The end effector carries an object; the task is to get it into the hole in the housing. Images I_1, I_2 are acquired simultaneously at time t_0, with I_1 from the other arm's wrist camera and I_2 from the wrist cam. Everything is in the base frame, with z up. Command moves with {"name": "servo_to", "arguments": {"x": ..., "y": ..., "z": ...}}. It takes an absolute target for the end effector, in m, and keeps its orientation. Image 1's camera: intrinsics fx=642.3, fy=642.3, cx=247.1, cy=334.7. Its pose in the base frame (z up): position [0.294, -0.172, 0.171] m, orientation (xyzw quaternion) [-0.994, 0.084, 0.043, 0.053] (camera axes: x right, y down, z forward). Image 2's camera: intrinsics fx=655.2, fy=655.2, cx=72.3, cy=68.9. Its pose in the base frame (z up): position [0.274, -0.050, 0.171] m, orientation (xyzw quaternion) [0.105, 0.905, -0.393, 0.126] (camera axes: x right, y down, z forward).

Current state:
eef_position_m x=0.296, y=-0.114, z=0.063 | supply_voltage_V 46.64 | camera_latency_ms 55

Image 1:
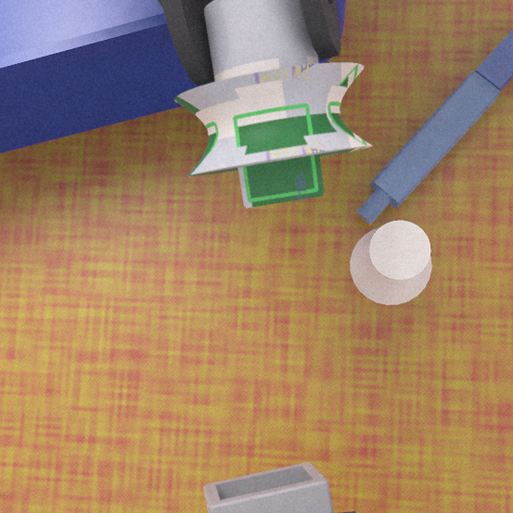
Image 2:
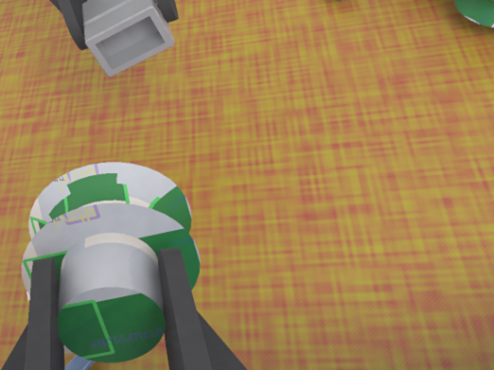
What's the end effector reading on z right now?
0.063
